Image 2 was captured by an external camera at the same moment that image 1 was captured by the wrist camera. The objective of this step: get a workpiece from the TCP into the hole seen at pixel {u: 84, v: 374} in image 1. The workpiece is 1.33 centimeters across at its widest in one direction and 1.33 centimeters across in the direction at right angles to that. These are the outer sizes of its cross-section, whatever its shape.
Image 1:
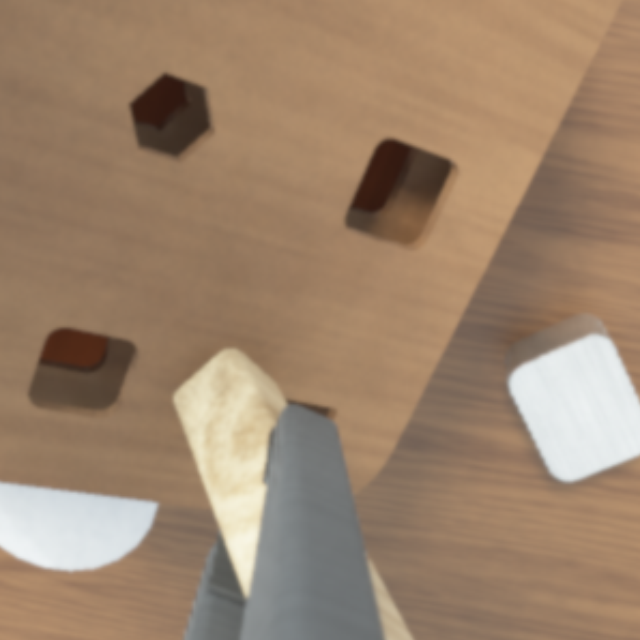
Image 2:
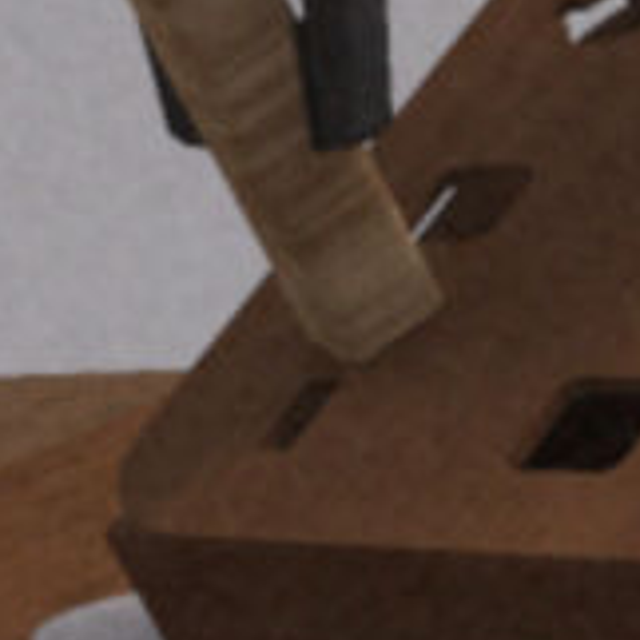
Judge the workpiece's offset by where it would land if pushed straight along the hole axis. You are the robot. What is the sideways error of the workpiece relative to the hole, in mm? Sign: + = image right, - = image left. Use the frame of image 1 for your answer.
+18.6 mm
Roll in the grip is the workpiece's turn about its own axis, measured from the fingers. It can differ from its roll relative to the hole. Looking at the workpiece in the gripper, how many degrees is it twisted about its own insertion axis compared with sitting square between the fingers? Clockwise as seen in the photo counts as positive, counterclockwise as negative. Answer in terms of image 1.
24.5°
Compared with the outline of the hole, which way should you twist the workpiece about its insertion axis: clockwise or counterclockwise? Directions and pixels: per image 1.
Twist it counterclockwise.
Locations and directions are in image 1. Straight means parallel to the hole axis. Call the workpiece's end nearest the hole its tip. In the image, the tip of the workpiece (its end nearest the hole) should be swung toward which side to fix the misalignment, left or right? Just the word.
left
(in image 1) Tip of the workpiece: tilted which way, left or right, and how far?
1.8° to the right
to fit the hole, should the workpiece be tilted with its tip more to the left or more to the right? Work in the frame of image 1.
left
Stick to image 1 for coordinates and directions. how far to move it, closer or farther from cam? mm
closer, 12.0 mm
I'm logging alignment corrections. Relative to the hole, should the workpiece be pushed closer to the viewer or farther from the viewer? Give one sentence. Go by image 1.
It should be pushed closer to the viewer.
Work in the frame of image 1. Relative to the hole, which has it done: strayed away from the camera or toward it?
away
